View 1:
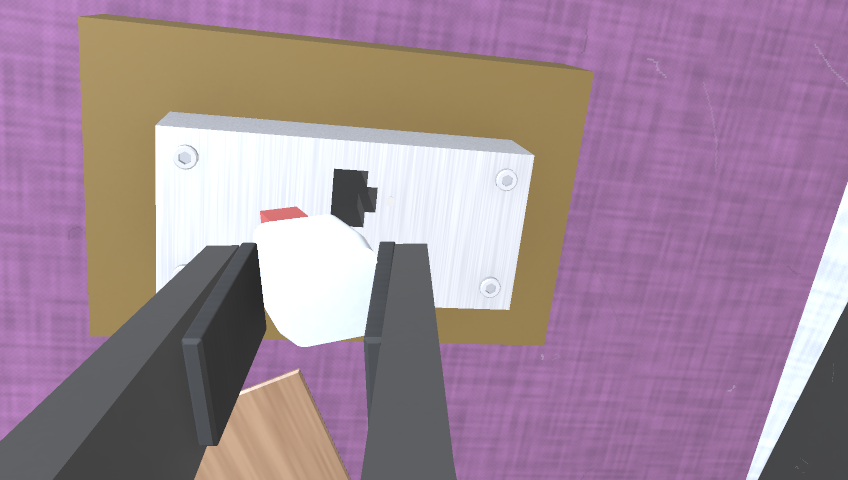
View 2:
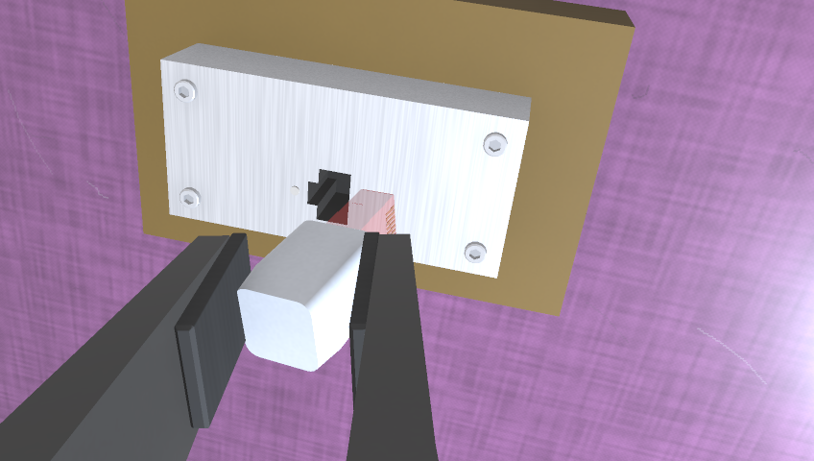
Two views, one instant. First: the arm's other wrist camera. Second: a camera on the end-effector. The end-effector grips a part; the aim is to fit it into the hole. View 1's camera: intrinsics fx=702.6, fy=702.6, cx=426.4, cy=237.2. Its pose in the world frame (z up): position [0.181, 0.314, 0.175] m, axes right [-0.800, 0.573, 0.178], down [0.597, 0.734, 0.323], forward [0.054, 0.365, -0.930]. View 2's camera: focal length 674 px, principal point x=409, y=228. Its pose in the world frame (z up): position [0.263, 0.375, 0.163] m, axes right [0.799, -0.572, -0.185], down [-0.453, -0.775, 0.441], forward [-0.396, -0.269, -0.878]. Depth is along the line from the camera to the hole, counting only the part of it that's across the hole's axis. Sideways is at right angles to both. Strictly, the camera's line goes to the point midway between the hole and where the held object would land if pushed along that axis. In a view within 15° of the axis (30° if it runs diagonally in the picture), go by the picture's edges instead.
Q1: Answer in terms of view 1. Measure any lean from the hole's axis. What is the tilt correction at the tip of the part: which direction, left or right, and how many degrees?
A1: Right, 13°
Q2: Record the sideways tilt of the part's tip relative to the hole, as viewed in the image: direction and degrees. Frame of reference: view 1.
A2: Left, 13°
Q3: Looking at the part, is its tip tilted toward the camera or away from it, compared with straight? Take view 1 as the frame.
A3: away
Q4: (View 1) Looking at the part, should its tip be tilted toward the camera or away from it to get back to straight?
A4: toward
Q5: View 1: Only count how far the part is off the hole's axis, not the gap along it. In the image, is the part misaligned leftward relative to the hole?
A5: Yes
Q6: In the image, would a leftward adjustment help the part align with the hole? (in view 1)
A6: No
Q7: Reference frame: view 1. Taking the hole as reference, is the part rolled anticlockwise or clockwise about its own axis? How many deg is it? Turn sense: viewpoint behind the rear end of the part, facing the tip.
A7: anticlockwise, 8°
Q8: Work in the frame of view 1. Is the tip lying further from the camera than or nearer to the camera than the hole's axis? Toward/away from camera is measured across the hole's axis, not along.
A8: further
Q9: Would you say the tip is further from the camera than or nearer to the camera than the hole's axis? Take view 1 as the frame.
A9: further
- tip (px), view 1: x=281, y=239
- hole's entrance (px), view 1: x=348, y=198
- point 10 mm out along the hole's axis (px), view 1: x=352, y=212
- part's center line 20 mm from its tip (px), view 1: x=307, y=268
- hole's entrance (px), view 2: x=333, y=197
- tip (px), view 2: x=380, y=218
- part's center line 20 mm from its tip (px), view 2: x=327, y=275
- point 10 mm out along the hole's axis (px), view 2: x=319, y=217
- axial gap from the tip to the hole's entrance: 14.3 mm
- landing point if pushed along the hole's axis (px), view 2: x=395, y=188
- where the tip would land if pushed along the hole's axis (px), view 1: x=282, y=216
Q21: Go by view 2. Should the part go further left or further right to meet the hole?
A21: left
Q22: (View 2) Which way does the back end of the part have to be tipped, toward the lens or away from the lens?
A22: Toward the lens
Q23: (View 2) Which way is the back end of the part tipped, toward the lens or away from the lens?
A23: Away from the lens
